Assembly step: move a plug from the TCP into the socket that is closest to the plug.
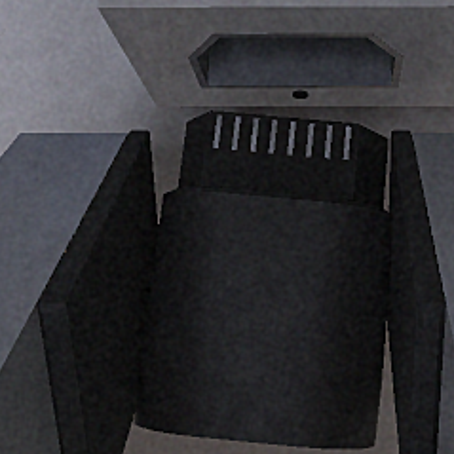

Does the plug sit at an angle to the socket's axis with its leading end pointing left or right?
Right
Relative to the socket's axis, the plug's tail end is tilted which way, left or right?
Left
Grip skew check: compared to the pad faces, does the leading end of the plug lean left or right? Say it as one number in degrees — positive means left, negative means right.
-5
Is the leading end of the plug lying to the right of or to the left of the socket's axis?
Left
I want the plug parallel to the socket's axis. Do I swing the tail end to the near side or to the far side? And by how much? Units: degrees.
Near side, 5°
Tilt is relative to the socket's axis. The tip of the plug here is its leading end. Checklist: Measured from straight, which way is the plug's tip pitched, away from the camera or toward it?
The tip is pitched 5° toward the camera.
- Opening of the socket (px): (296, 62)
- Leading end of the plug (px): (288, 131)
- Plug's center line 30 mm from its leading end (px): (258, 412)
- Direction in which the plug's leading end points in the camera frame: [0.09, -0.97, 0.23]
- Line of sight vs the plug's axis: 78°
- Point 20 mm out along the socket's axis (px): (293, 233)
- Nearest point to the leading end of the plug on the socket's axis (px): (295, 133)
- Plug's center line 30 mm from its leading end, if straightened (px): (283, 414)
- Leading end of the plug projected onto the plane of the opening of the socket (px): (289, 60)
